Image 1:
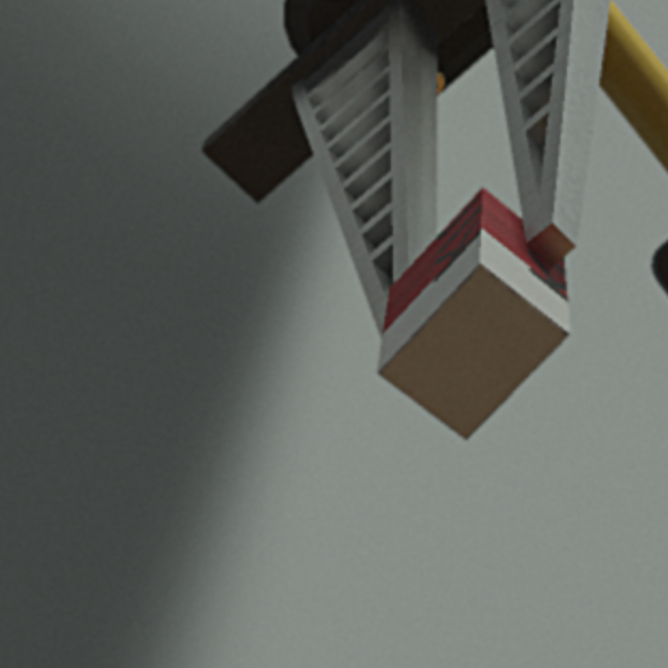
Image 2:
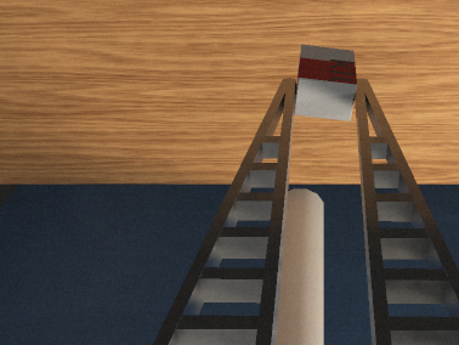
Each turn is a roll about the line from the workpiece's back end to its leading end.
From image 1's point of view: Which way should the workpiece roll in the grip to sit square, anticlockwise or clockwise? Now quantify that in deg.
7 deg clockwise
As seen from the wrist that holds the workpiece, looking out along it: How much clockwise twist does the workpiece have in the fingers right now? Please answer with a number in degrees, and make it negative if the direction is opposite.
7
